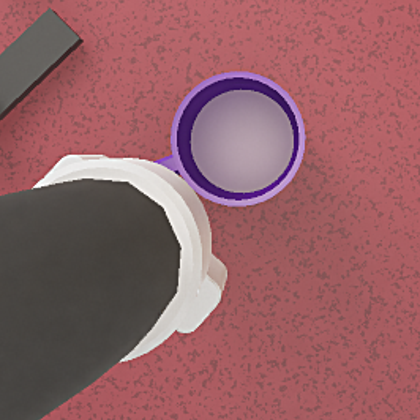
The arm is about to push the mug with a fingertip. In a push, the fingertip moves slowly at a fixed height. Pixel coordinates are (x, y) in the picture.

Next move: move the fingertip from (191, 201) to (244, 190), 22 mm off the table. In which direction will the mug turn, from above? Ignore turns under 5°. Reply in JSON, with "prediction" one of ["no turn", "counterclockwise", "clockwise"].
{"prediction": "counterclockwise"}
